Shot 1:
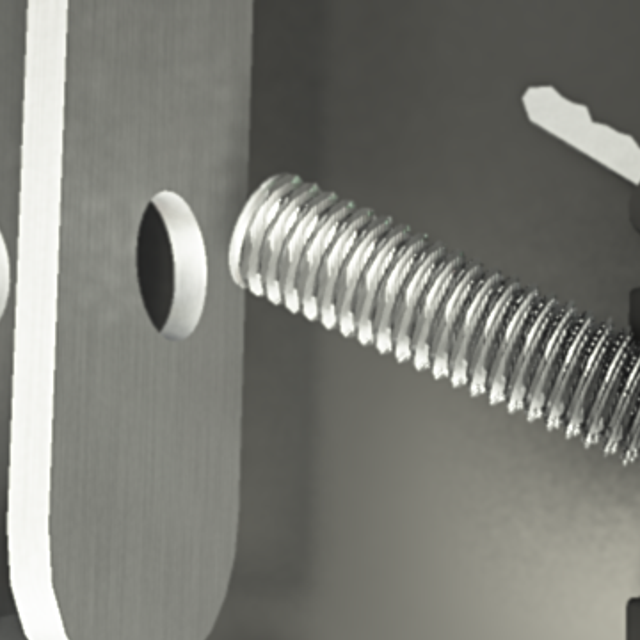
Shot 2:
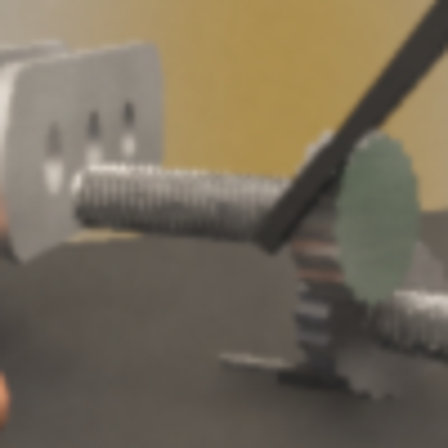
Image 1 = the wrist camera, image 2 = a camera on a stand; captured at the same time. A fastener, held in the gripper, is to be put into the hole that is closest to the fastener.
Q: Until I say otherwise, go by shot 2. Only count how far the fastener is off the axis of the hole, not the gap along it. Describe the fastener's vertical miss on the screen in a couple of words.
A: Too far down
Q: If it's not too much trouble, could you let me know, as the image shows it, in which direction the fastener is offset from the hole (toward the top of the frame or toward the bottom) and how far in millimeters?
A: Toward the bottom of the frame, 8.9 mm
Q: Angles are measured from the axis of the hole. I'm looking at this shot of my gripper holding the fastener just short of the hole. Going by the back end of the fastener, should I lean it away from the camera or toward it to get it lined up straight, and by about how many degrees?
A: Away from the camera, 24°
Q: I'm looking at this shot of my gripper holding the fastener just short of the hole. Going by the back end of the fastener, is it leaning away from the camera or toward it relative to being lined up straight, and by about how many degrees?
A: Toward the camera, 24°
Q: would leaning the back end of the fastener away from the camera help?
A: yes
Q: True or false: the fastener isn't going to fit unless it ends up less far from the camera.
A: True
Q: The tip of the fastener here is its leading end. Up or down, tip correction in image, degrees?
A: Down 3°
